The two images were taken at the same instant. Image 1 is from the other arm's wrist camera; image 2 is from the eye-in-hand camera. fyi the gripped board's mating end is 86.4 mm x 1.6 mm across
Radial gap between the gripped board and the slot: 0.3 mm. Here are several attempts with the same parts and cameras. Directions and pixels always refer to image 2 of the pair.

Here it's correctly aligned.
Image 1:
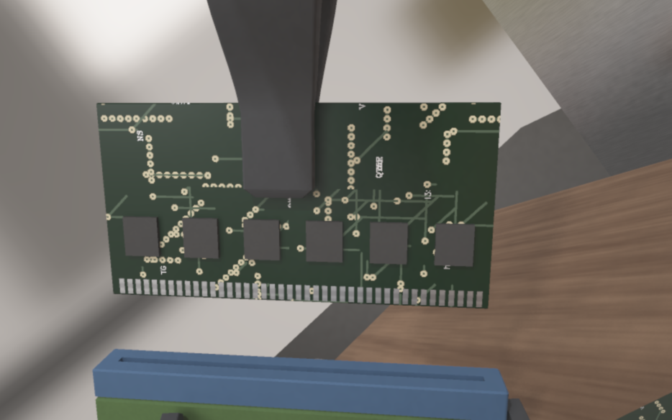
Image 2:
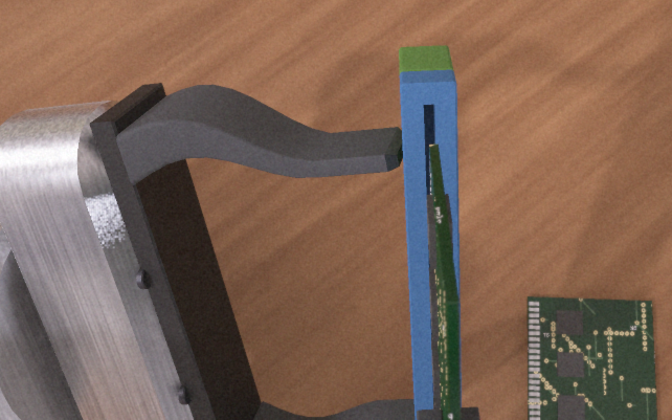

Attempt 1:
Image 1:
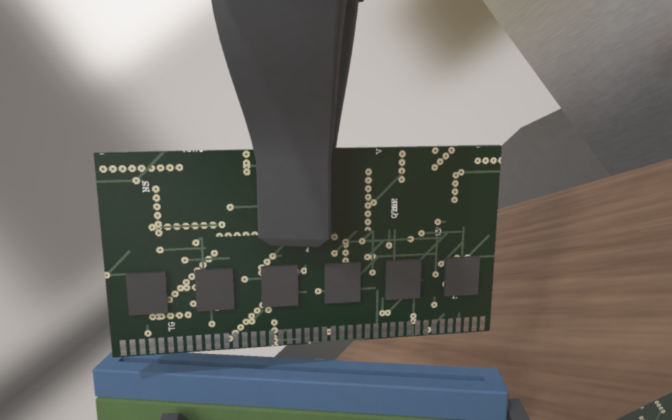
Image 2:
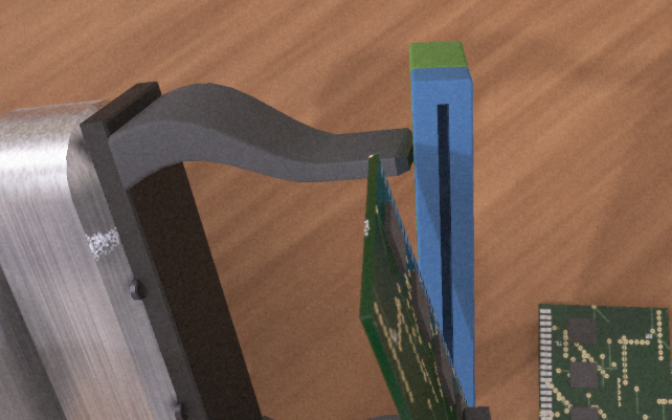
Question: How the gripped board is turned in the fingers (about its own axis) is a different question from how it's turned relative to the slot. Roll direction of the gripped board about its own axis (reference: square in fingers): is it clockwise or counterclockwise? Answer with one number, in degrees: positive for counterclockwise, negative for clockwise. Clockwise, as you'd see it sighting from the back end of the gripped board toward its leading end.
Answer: +15
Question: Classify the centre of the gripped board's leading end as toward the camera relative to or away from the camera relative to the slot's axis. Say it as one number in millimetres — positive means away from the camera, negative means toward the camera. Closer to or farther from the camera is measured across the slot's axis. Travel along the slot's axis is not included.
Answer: +3.8
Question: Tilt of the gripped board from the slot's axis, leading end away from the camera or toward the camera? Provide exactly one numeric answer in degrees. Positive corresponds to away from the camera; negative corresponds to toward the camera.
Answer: 0
